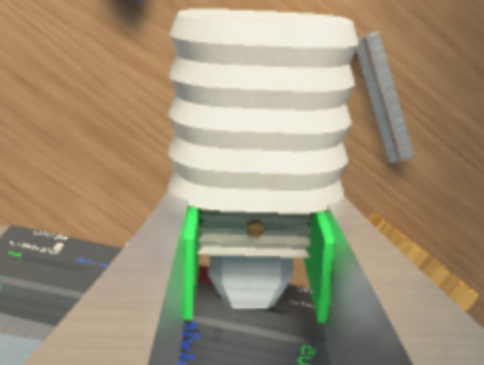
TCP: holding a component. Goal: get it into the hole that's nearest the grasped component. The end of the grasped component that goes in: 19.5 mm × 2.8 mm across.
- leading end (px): (249, 306)
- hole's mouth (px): (255, 305)
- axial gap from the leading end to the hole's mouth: 1 mm
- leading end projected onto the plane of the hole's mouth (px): (248, 311)
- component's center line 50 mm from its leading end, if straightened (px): (304, 100)

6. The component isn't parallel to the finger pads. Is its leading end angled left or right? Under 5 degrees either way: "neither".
neither

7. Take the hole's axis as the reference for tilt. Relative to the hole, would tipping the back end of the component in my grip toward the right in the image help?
Yes

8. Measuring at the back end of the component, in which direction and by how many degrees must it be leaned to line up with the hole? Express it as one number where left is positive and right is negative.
-11°

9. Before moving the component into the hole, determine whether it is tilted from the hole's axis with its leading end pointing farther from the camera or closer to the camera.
farther

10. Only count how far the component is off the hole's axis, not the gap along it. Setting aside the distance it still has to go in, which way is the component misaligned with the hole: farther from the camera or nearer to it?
Nearer

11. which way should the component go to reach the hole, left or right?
right
